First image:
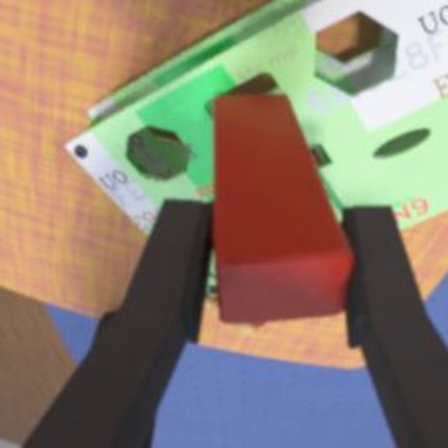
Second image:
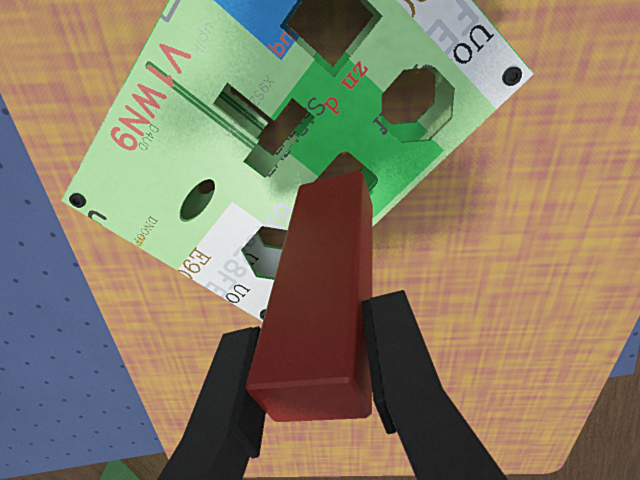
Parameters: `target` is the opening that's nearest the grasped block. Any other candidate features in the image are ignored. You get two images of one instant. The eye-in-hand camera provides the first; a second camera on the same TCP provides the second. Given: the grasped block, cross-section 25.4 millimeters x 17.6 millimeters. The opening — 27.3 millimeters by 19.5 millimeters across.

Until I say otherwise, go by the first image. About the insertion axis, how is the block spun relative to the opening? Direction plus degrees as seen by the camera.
CW 31°
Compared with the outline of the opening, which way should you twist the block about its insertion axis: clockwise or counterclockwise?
Twist it counterclockwise.
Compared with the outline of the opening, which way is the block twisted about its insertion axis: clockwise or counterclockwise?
It's twisted clockwise.
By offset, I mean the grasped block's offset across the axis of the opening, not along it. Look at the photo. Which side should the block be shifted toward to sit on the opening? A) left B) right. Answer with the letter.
A
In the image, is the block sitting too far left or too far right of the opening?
Right
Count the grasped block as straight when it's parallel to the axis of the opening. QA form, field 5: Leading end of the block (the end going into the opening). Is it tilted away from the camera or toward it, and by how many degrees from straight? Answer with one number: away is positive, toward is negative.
9°
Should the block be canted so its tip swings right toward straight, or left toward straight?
Right
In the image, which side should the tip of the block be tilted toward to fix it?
Right
